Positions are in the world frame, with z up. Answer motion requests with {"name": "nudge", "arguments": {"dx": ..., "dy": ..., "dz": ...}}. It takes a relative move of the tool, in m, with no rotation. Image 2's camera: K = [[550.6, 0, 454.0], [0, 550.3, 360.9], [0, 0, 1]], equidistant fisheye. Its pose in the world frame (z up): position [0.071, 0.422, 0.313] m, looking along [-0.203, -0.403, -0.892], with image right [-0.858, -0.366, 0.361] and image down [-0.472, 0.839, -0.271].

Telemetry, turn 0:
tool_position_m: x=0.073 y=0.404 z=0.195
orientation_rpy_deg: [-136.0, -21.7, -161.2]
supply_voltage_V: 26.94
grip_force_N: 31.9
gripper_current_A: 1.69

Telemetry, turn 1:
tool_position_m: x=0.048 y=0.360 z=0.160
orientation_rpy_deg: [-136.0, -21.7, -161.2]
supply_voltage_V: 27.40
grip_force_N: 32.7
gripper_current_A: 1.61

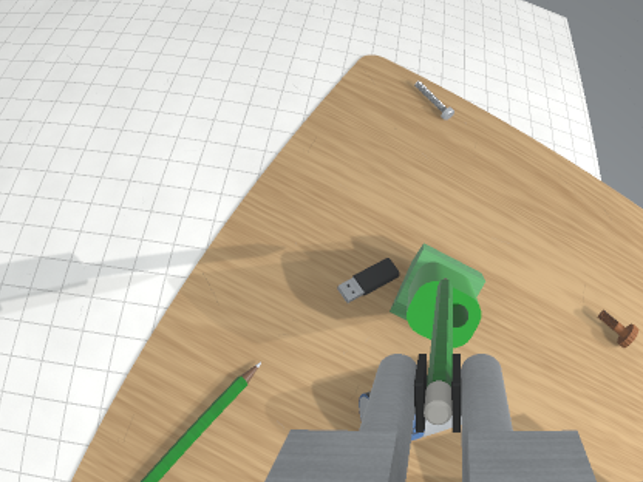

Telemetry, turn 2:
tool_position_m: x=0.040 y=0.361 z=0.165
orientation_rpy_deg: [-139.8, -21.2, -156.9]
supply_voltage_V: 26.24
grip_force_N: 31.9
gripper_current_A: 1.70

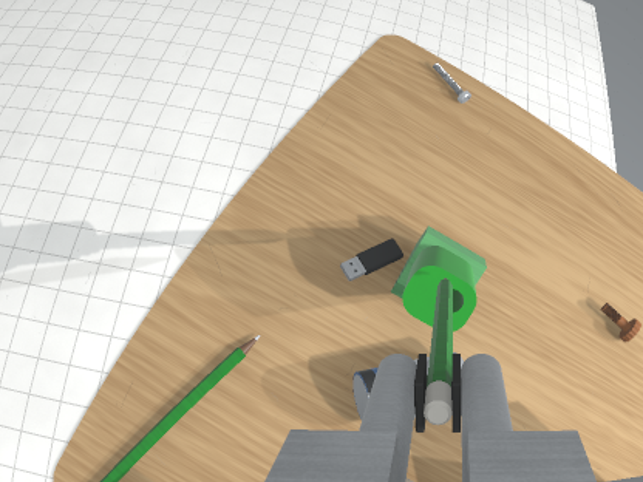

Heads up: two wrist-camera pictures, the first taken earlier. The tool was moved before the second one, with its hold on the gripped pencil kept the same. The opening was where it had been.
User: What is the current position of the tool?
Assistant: x=0.040 y=0.361 z=0.165
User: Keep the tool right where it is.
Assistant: {"name": "nudge", "arguments": {"dx": 0.000, "dy": 0.000, "dz": 0.000}}
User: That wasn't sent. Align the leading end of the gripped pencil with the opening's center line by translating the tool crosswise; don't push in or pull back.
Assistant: {"name": "nudge", "arguments": {"dx": -0.009, "dy": 0.007, "dz": -0.007}}
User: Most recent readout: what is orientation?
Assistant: [-139.8, -21.2, -156.9]
